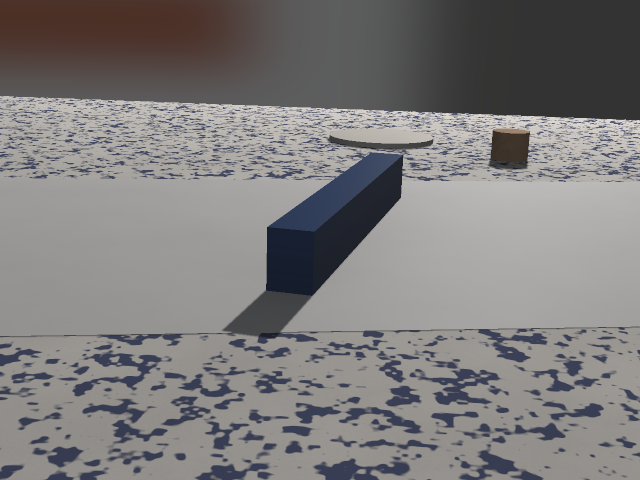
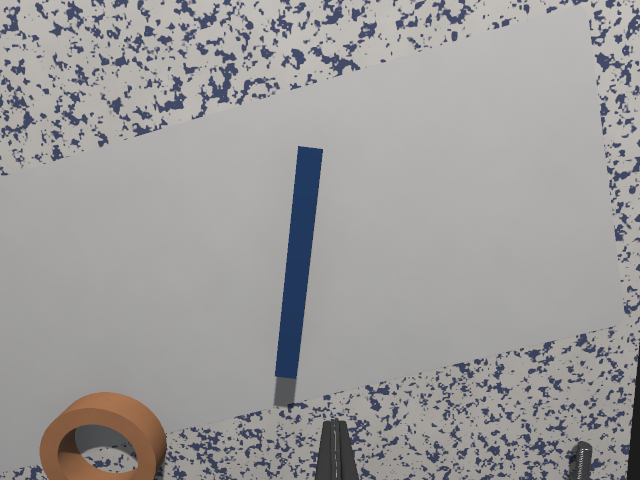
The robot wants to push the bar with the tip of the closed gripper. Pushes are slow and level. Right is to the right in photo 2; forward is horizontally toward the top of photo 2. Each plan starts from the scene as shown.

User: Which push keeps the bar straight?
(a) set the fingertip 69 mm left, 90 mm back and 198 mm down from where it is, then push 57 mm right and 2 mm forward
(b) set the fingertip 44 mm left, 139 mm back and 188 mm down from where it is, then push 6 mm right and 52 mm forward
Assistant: (b)
